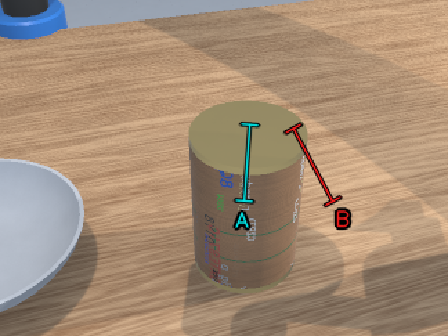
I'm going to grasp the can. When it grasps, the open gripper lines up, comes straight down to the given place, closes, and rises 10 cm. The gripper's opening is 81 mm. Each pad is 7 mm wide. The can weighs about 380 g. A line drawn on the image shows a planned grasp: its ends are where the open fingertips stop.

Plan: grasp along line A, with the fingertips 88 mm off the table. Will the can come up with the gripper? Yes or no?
Yes
